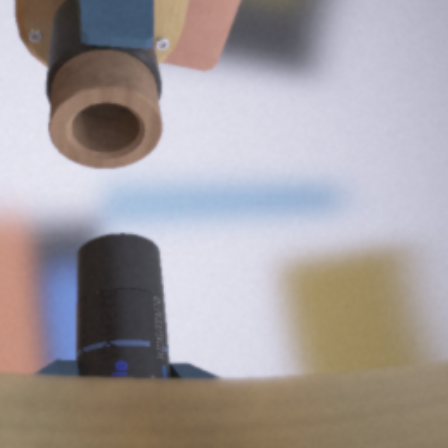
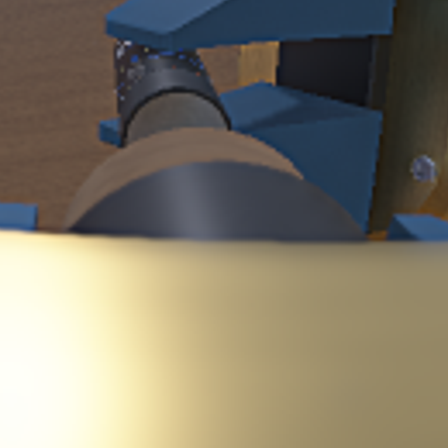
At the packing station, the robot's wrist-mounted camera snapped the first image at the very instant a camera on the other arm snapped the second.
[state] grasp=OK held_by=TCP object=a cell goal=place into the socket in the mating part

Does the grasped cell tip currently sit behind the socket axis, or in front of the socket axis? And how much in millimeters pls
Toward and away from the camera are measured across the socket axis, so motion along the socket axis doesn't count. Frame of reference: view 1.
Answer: in front, 1 mm

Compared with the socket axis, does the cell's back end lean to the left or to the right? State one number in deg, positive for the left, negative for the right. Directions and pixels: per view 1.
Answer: -1

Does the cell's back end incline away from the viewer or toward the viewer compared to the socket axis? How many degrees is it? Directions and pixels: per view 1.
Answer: 0°

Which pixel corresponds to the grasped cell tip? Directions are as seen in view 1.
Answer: (118, 254)

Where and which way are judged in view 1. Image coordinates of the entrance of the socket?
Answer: (105, 132)

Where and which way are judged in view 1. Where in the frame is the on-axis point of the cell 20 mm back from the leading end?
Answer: (122, 368)

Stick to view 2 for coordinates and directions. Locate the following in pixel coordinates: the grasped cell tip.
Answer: (177, 142)

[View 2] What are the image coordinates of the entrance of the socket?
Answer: (192, 252)

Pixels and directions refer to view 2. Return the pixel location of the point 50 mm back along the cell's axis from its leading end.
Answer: (153, 54)

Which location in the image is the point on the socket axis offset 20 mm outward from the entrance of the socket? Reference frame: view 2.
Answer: (175, 182)

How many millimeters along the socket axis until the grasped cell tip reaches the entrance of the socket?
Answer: 31 mm

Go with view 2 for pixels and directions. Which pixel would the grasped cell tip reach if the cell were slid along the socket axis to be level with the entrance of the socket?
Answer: (205, 238)

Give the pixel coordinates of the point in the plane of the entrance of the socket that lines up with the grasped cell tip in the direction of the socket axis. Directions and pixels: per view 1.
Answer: (113, 129)

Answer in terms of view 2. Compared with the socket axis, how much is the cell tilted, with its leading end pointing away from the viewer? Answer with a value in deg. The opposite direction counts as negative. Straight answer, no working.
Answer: 1
